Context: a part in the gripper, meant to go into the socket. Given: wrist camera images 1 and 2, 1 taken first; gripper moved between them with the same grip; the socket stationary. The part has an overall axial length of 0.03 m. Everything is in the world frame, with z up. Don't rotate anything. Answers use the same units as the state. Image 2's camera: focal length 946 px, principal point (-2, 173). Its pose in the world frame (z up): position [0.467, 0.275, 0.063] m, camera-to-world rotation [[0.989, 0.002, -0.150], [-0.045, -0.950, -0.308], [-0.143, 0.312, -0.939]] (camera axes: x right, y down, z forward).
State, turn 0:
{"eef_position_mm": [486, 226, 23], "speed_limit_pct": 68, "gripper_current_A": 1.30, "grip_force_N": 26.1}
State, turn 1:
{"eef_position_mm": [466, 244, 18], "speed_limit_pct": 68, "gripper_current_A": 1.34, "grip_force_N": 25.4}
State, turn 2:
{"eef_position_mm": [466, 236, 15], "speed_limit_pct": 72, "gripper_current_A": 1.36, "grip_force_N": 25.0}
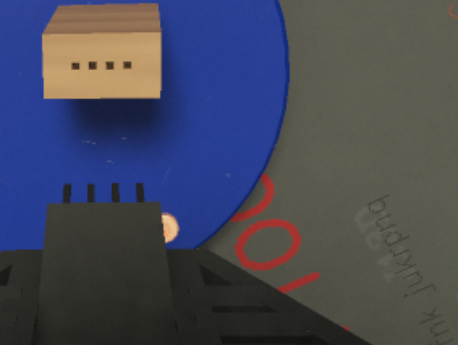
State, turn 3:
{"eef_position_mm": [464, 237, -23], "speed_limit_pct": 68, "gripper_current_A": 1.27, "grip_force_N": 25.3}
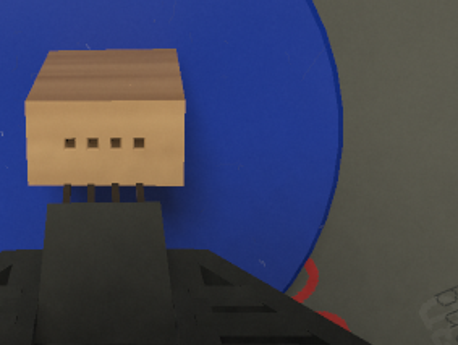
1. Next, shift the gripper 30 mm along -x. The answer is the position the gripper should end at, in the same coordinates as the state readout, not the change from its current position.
[434, 237, -23]
